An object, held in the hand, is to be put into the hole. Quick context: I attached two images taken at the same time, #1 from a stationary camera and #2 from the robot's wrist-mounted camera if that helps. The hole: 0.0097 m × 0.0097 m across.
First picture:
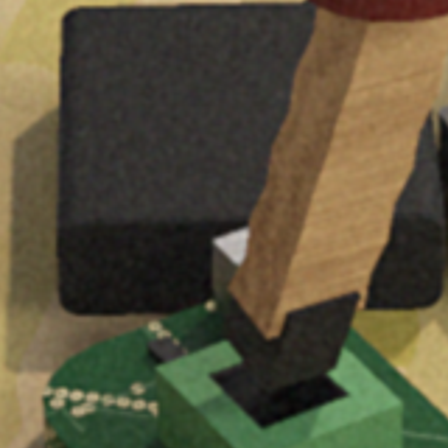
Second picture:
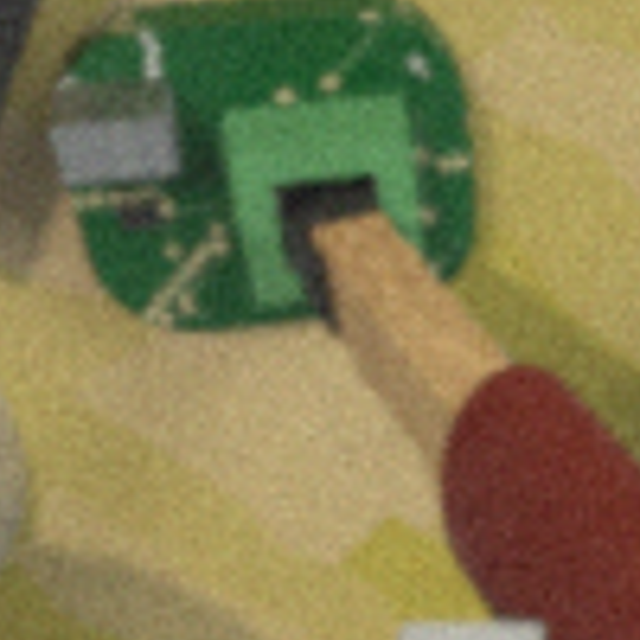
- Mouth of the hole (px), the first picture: (278, 385)
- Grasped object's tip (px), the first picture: (277, 353)
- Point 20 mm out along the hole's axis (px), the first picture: (279, 222)
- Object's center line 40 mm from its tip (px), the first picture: (375, 56)
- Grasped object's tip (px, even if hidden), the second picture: (333, 243)
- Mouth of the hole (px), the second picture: (331, 223)
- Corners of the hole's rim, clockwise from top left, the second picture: (276, 186), (372, 176), (383, 258), (290, 268)
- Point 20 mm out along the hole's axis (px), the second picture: (347, 333)
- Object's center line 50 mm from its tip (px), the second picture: (519, 485)
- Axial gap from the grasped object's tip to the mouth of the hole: 0.40 cm
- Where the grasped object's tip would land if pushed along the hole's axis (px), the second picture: (330, 223)
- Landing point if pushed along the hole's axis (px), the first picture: (277, 384)
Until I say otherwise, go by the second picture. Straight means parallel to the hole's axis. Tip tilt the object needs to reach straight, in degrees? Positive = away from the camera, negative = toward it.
-7°
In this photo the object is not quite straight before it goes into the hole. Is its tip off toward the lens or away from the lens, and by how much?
Away from the lens, 7°
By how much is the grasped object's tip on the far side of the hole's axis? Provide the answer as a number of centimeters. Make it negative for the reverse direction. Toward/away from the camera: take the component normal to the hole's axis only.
0.00
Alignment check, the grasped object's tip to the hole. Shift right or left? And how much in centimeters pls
0.00 cm
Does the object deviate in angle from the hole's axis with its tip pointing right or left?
Left
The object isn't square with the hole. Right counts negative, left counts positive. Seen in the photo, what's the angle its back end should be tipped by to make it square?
13°
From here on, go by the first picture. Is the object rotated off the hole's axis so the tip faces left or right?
Left
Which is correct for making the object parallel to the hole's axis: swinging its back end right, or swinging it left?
Left
